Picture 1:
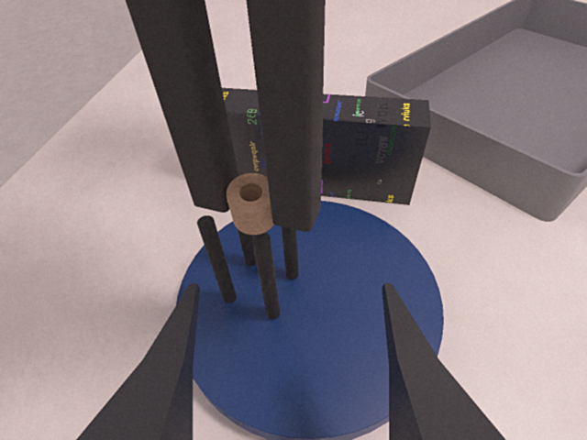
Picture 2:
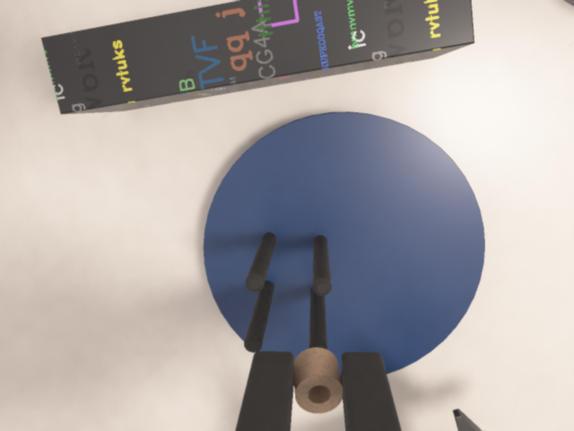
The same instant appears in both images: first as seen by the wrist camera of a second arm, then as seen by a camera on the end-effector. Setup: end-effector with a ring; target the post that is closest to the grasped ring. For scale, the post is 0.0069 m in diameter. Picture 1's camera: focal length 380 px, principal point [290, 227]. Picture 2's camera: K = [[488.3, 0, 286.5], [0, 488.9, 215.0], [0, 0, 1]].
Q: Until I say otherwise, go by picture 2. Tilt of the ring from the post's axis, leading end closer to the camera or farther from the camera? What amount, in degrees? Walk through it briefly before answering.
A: If it were straight, the ring would be seen about 30° from end-on
It's seen about 39° from end-on
Its back end leans 39 - 30 = 9° farther from the camera, so its leading end points closer to the camera
Answer: Closer, 9 degrees
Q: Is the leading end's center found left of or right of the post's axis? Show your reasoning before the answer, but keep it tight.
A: Leading end at [315, 365], post at [318, 350]
Gap along the axis ≈ 10.5 mm
Pushed straight on, it lands at [315, 350]
Its miss has a component of 2.9 px left
Scale that way ≈ 2.74 px/mm
Offset = 2.9 / 2.74 = 1.1 mm
Answer: Left
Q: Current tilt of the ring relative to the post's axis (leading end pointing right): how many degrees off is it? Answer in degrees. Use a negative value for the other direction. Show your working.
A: Leading end at [315, 365]
10 mm back along its center line: [318, 385]
If it were straight, that would be at [315, 381]
The difference has a component of 2.7 px right
At about 3.08 px/mm, that's 2.7 / 3.08 = 0.9 mm
Its back end leans asin(0.9 / 10) = 5° that way, so its leading end points left
Answer: -5
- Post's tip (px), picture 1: [260, 235]
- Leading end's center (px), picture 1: [254, 215]
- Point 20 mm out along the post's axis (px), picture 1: [254, 197]
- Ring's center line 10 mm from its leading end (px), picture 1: [252, 199]
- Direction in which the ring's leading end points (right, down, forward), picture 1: [0.01, 0.52, 0.86]
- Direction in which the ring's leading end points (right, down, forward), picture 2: [-0.04, -0.37, 0.93]
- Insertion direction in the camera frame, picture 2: [0.06, -0.23, 0.97]
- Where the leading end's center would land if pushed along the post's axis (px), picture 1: [258, 235]
